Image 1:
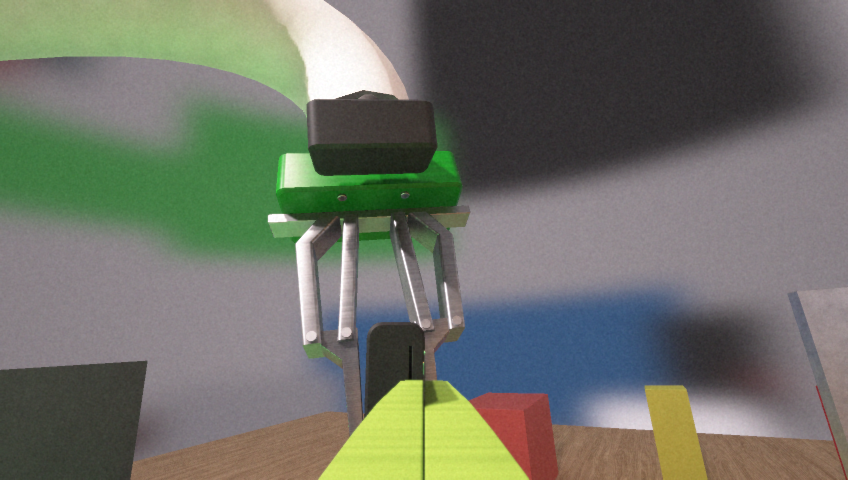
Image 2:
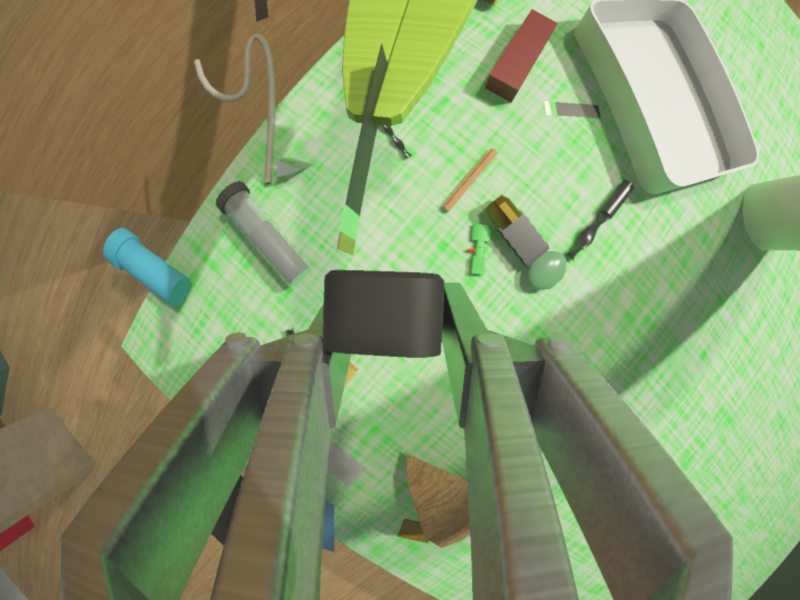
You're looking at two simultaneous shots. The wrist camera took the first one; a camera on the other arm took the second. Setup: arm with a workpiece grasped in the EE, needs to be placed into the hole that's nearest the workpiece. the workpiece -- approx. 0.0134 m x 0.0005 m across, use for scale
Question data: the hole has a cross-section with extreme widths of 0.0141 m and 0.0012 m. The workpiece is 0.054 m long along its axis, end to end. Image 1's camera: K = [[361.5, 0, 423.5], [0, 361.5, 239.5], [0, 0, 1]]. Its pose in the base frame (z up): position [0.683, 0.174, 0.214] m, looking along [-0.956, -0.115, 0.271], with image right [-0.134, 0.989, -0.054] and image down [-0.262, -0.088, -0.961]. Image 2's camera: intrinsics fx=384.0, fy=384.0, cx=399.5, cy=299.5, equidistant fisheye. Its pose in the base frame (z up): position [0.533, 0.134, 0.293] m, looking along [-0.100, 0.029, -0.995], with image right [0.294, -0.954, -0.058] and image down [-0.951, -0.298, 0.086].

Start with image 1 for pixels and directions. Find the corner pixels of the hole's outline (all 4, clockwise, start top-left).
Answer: x=409, y=346, x=412, y=346, x=411, y=381, x=408, y=382

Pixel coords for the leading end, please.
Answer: x=424, y=367

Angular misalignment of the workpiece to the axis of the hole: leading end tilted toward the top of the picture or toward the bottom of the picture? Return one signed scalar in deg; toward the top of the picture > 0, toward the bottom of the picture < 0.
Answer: 0

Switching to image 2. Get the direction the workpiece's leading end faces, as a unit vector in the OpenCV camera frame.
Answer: [-0.17, 0.98, 0.03]

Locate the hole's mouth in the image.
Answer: x=364, y=273

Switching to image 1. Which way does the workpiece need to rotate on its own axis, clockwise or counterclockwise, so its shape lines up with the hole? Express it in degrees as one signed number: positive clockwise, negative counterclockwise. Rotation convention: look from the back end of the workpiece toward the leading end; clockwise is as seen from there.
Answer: -1

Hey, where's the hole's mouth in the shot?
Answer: x=410, y=363

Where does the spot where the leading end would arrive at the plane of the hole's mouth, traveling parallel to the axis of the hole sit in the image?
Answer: x=422, y=366

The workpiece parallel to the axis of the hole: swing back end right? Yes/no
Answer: yes

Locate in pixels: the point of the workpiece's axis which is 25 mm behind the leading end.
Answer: x=424, y=377

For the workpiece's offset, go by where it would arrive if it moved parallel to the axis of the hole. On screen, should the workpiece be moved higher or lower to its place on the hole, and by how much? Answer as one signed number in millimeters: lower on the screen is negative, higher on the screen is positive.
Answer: +1.0 mm

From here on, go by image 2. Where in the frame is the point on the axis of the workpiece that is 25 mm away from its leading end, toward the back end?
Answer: x=364, y=153

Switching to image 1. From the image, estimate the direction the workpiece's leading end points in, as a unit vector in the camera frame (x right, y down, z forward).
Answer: [0.00, 0.21, 0.98]

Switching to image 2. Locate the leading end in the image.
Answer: x=345, y=252

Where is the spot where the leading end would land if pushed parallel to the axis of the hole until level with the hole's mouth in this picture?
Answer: x=344, y=273

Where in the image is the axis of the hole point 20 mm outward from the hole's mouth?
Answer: x=368, y=189

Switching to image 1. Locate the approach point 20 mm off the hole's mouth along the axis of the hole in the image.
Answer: x=415, y=370

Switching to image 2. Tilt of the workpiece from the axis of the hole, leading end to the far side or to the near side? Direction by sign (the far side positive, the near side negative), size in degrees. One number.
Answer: +1
